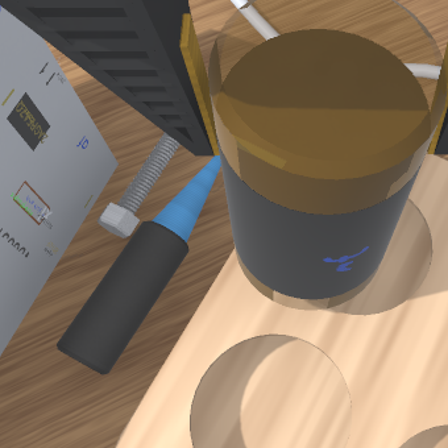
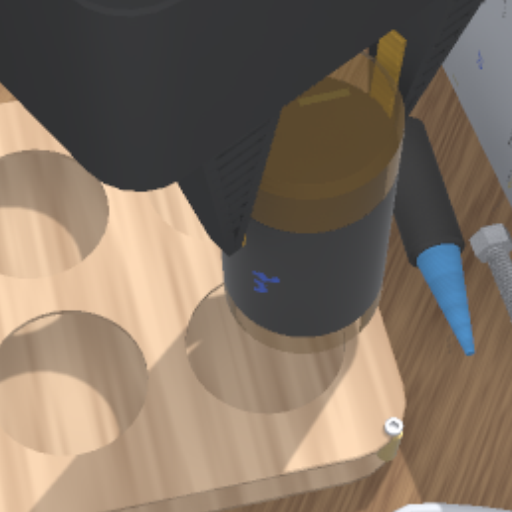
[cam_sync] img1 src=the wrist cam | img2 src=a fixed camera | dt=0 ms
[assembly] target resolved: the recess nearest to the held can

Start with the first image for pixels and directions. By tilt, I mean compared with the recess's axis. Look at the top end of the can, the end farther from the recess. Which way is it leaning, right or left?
Right
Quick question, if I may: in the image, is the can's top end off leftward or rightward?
It is off 4° rightward.
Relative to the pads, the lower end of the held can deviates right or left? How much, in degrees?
4° left
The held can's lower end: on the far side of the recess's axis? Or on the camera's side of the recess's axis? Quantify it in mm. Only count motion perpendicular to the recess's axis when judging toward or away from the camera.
2.6 mm to the camera's side
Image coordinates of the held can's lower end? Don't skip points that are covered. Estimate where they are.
(310,240)
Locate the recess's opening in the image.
(360,244)
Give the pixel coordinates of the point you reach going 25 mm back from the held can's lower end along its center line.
(315,198)
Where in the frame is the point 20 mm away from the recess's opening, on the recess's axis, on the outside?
(364,214)
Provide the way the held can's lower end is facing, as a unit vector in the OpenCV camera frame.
[-0.11, 0.42, 0.90]
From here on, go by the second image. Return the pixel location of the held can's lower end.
(302,286)
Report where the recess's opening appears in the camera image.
(265,341)
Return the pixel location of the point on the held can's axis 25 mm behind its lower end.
(304,235)
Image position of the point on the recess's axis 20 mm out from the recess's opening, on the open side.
(269,301)
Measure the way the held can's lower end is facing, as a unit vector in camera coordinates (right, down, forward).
[0.04, 0.40, 0.92]
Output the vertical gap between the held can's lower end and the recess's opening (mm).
9.0
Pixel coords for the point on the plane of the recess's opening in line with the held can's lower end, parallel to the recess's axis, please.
(300,304)
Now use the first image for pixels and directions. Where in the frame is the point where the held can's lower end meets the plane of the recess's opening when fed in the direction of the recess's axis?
(310,252)
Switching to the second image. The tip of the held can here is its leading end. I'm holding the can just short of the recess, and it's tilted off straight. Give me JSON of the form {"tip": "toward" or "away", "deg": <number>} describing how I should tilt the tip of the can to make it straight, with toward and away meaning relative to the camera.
{"tip": "toward", "deg": 3}
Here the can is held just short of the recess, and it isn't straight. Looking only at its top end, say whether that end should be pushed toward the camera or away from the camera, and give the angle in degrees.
Away from the camera, 3°
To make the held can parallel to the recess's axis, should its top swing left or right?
right
